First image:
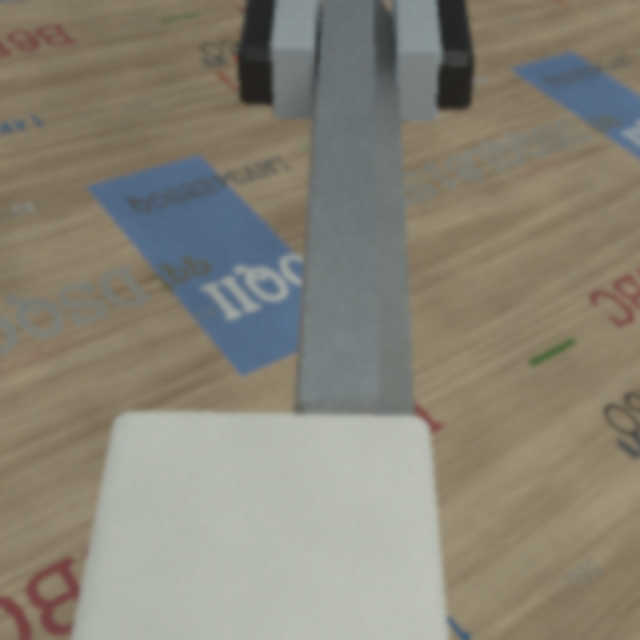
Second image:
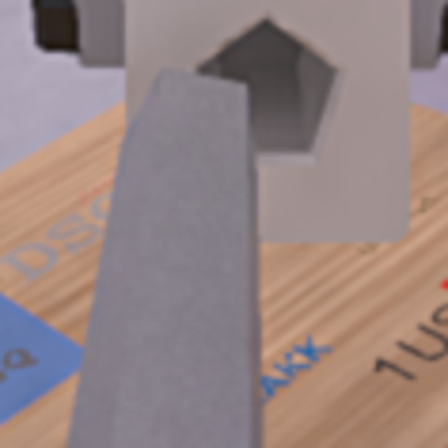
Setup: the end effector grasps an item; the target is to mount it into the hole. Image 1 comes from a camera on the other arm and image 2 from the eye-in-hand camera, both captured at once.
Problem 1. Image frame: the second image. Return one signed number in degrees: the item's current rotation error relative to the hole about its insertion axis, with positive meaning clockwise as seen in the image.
-25
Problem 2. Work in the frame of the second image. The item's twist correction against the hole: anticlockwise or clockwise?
The twist correction is clockwise.
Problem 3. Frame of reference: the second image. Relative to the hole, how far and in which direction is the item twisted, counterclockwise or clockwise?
It's twisted 25° counterclockwise.
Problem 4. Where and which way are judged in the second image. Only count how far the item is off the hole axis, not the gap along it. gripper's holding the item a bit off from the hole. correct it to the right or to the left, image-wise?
to the right
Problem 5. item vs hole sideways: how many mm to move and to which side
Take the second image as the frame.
8.0 mm, right
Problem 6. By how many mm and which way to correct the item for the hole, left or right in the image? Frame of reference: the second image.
8.0 mm right
